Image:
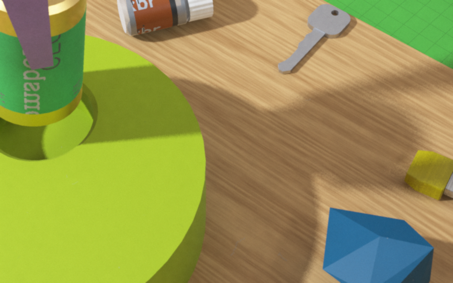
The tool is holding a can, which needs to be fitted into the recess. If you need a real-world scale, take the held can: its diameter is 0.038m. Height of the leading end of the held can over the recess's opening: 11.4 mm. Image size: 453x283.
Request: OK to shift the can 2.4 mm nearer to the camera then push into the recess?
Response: No. Swing the can's tail end 9 degrees to the left, pivoting on its bottom. Then make that move, and slide it straight in.
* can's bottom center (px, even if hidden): x=33, y=92
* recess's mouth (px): x=40, y=114
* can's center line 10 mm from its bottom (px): x=33, y=75
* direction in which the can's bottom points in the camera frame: [-0.16, 0.62, 0.77]
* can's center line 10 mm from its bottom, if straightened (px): x=29, y=76
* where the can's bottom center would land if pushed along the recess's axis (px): x=38, y=110
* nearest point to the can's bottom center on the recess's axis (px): x=35, y=96
